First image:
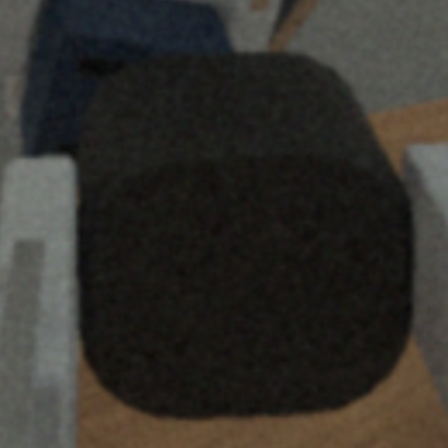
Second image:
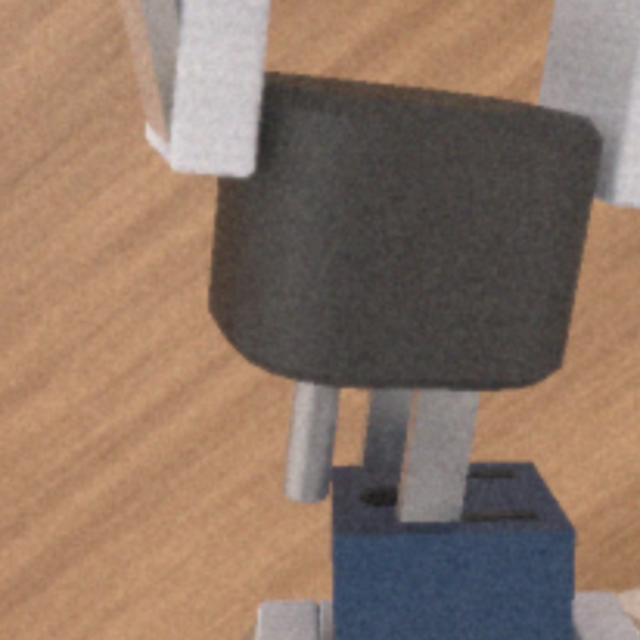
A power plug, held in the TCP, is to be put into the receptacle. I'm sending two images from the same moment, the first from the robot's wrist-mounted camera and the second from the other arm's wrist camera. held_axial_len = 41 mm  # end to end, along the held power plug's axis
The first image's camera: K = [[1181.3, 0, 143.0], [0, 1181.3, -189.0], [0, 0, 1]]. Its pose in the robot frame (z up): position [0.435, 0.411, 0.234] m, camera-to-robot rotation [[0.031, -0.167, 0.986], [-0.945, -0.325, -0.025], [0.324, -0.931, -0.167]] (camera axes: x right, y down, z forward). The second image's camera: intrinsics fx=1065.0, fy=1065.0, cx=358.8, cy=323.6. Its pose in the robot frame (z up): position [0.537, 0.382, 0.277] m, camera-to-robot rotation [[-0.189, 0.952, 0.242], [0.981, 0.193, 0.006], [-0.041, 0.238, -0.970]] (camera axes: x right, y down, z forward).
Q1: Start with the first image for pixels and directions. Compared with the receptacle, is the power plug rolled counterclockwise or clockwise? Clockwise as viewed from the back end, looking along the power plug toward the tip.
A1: counterclockwise

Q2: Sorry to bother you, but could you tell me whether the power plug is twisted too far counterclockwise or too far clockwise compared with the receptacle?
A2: Counterclockwise

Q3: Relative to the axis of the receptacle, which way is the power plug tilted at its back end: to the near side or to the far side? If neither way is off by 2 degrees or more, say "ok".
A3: near side

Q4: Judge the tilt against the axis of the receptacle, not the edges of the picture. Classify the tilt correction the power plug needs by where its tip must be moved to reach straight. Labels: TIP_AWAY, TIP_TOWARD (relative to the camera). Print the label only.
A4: TIP_TOWARD

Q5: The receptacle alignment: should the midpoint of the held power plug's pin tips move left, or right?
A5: left
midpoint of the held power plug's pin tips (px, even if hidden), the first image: (208,111)
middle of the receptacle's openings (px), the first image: (132,120)
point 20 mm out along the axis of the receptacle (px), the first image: (156,210)
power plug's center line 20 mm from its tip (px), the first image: (225,184)
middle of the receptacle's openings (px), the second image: (442,495)
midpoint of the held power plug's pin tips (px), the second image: (359,494)
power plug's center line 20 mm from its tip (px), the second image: (384,308)
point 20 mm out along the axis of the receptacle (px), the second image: (442,312)
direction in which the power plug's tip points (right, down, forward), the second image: [-0.12, 0.96, 0.26]
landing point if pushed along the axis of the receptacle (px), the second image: (359,510)
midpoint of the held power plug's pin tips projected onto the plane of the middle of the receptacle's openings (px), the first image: (206,105)
